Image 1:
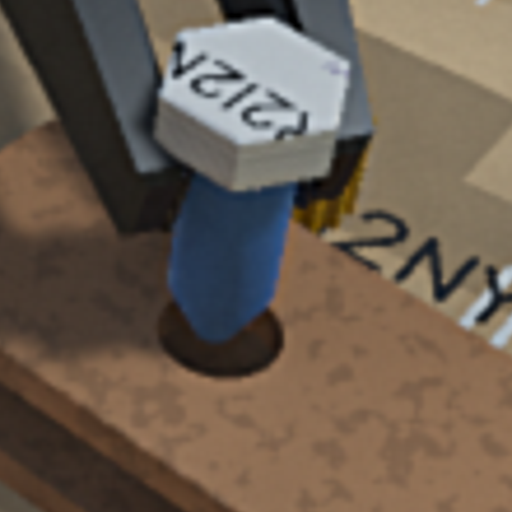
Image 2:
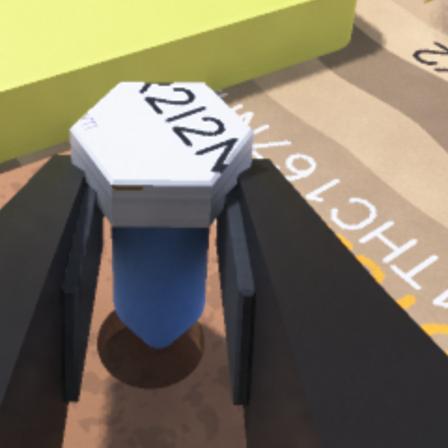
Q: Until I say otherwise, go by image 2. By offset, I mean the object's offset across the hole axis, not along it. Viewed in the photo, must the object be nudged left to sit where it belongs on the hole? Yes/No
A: Yes
